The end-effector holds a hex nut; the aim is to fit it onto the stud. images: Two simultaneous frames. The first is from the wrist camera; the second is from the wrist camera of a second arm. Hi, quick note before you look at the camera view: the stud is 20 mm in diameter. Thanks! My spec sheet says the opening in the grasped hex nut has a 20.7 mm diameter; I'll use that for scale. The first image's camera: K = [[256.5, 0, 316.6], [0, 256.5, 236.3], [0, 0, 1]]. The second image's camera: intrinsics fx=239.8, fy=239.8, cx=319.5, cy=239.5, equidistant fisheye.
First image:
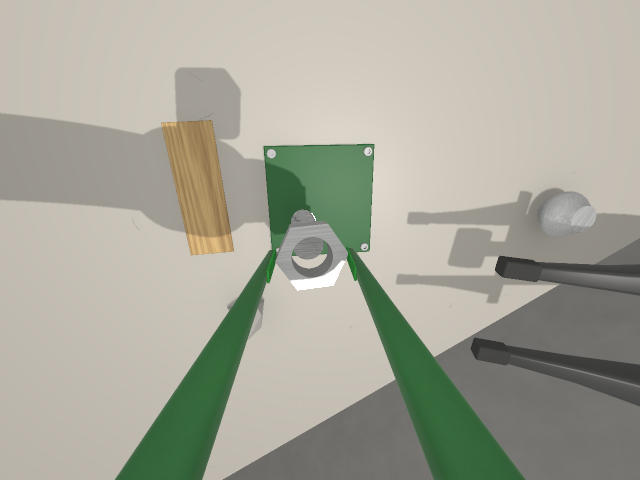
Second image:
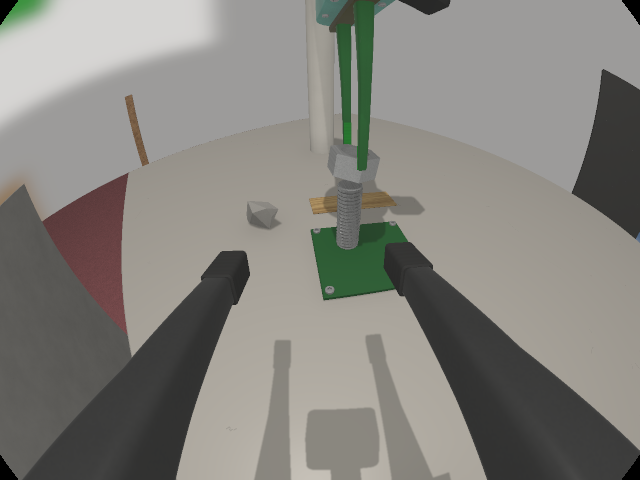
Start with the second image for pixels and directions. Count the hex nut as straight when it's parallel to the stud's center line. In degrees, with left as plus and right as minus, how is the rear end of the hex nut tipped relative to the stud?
-8.8°
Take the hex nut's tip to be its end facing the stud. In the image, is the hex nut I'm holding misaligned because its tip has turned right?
No
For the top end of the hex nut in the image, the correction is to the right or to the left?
left
